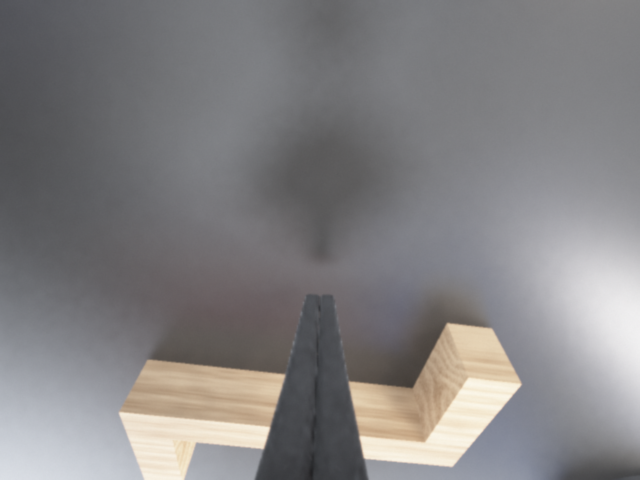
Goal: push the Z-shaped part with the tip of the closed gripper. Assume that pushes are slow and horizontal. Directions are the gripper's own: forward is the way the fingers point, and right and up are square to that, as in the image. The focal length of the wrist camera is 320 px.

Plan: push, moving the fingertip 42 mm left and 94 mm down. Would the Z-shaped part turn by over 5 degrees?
Yes.
